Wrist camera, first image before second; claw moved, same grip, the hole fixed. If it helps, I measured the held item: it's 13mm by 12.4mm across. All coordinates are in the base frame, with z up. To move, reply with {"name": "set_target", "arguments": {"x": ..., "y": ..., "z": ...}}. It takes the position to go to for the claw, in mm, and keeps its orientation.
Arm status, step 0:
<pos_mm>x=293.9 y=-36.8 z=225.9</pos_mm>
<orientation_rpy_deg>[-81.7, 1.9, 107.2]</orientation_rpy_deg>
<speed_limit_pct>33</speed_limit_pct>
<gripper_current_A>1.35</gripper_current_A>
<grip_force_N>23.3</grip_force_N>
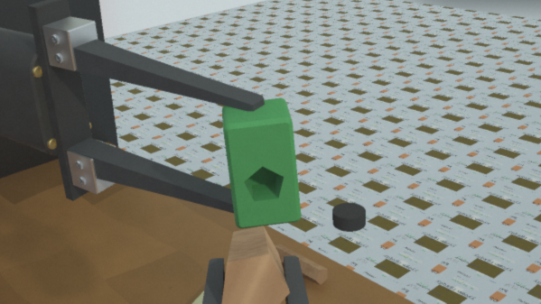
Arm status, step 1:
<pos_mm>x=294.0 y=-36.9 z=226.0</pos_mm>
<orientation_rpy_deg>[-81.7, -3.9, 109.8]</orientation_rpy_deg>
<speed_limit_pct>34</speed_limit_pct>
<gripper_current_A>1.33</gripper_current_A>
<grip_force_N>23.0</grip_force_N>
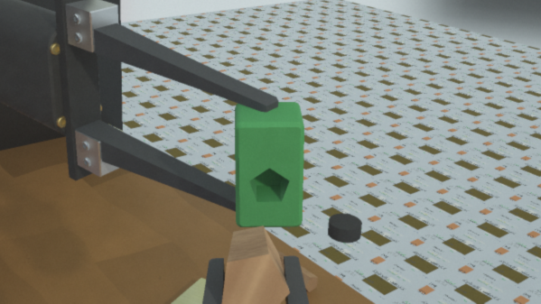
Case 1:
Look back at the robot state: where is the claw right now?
x=294.0 y=-36.9 z=226.0
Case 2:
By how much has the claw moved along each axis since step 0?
x=0.1 y=-0.1 z=0.1
